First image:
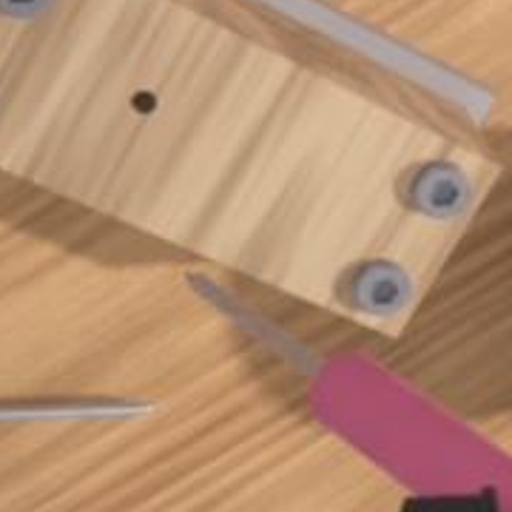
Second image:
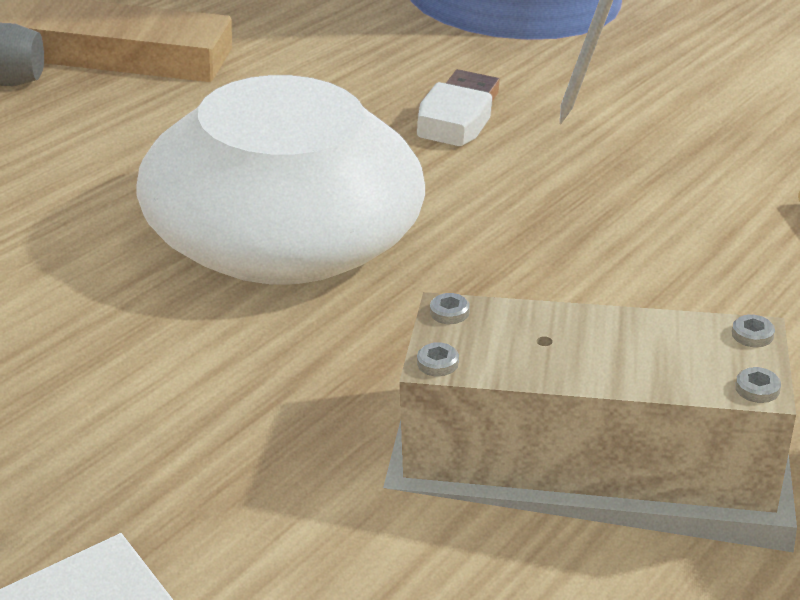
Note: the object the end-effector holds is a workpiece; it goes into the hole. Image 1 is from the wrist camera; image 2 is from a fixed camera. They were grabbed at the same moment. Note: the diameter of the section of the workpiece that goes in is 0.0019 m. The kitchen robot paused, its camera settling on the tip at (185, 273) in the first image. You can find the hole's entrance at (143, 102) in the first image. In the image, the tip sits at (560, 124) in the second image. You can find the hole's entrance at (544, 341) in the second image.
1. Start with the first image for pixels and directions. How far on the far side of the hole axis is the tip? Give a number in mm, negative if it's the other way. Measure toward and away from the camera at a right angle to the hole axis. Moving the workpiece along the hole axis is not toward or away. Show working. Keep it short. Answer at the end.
The first image: tip at (185, 273), hole at (143, 102)
The second image: tip at (560, 124), hole at (544, 341)
Let g be the gap along the axis, d the offset away from the first image's camera, and s the offset to the right in the first image
s ≈ 0.0 mm
In the first image it looks 16.0 mm out along the axis: 0.35 g + 0.94 d = 16.0
In the second image it looks 32.0 mm out along the axis: 0.8 g - 0.49 d + 0.36 s = 32.0
Solving: g = 41.1 mm, d = 1.7 mm
Answer: 1.7
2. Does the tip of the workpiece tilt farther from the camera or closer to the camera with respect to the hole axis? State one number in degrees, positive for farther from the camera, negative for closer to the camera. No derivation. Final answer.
-1
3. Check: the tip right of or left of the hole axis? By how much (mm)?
0.0 mm
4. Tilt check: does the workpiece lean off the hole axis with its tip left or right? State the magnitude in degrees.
21° left
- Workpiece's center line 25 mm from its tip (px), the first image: (322, 372)
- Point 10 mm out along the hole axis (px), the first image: (152, 135)
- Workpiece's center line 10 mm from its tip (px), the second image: (584, 60)
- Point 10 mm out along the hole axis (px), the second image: (546, 292)
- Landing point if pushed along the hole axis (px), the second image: (549, 346)
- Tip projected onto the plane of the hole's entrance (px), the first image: (147, 115)
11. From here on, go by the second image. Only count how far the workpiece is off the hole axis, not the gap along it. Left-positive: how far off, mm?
-0.9 mm
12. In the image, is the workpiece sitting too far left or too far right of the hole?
Right
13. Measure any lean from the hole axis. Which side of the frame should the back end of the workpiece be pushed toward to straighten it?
Left
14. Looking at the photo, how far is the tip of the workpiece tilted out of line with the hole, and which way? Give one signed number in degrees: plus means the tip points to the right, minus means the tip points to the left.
-17°
